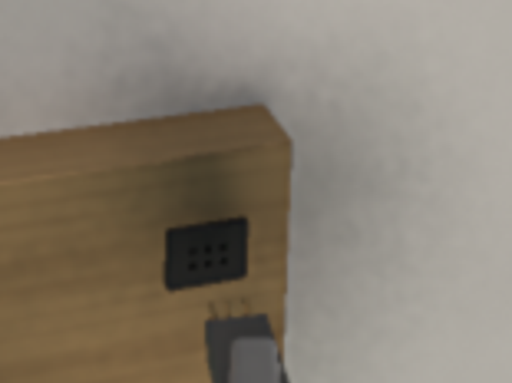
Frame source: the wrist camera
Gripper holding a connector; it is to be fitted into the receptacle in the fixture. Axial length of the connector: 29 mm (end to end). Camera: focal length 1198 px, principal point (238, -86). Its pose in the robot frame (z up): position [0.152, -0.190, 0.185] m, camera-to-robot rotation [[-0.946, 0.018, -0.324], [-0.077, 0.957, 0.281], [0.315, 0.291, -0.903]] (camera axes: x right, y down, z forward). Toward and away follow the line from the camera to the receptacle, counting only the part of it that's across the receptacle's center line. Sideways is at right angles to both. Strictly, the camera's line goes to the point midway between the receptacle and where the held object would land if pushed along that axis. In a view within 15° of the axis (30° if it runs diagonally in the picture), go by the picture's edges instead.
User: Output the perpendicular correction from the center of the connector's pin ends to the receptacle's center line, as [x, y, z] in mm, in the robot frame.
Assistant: [-1.0, -0.1, 0.0]
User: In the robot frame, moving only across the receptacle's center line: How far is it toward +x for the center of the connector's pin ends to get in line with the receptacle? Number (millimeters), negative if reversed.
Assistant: -1.0
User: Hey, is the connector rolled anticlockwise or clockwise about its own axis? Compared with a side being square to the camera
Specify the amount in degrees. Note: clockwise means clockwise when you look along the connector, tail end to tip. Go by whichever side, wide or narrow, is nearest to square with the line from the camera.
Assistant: 13 deg clockwise
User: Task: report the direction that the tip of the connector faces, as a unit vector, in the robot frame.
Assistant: [-0.14, 0.00, -0.99]
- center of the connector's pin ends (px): (228, 310)
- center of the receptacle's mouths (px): (208, 257)
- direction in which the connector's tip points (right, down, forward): [-0.18, -0.29, 0.94]
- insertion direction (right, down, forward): [-0.32, -0.29, 0.90]
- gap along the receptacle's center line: 13.4 mm
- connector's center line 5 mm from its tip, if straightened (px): (239, 331)
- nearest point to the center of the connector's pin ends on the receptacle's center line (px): (235, 308)
